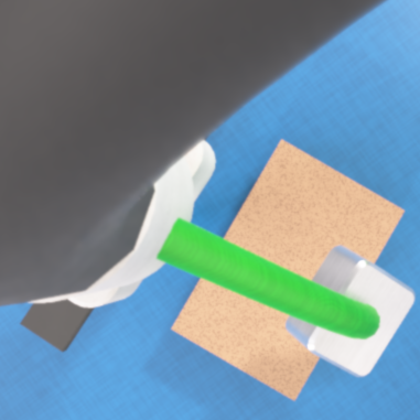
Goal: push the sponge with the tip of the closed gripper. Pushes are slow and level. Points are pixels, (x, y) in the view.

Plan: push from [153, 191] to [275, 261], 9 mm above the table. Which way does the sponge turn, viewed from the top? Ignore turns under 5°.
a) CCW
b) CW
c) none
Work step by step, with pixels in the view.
In the view, it goes mostly right.
The center of mass is at [288, 268].
The push's line passes through the center of mass.
Pushing right, through the center of mass, slides it with almost no turn.
Answer: c
